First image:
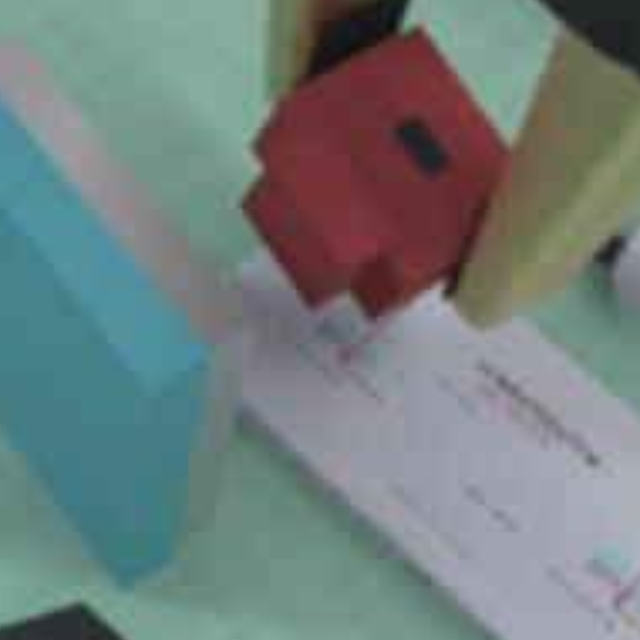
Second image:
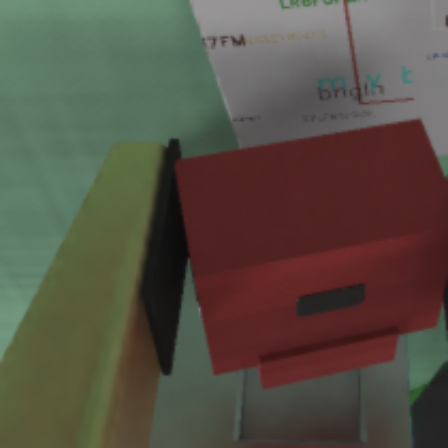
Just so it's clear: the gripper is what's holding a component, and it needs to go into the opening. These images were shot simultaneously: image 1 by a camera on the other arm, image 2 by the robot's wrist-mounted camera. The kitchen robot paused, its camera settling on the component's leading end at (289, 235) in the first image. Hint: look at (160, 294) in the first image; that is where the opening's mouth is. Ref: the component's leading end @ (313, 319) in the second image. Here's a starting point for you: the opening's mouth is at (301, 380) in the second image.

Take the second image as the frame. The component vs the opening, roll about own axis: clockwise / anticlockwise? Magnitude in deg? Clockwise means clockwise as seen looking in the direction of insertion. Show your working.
Across its leading end, its midline runs from (253, 332) to (372, 307)
Matched to the opening, that would run from (252, 318) to (374, 320)
So it's rolled about 14° anticlockwise
Final answer: anticlockwise, 14°
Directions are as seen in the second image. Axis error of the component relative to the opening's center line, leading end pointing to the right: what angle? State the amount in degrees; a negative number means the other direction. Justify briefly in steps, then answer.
Leading end at (313, 319)
30 mm back along its center line: (316, 194)
If it were straight, that would be at (316, 194)
The difference has a component of 0.0 px to the right
At about 8.78 px/mm, that's 0.0 / 8.78 = 0.0 mm
Its tail end leans asin(0.0 / 30) = 0° that way
Final answer: 0
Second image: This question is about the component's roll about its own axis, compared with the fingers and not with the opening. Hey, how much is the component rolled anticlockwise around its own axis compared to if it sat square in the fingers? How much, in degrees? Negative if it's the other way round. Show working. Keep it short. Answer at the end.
Across its leading end, its midline runs from (253, 332) to (372, 307)
Square in the fingers, that would run from (252, 318) to (374, 320)
So it's rolled about 14° anticlockwise
Final answer: 14
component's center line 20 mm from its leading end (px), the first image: (405, 167)
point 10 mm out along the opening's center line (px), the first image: (222, 259)
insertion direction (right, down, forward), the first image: [-0.81, 0.45, -0.37]
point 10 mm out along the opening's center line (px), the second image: (301, 353)
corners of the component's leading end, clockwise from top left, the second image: (242, 280), (356, 257), (389, 361), (265, 389)
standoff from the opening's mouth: 20.1 mm
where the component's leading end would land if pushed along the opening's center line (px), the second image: (312, 378)
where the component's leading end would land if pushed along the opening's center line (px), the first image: (168, 305)
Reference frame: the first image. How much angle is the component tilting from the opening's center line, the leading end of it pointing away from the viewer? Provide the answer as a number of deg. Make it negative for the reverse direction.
0
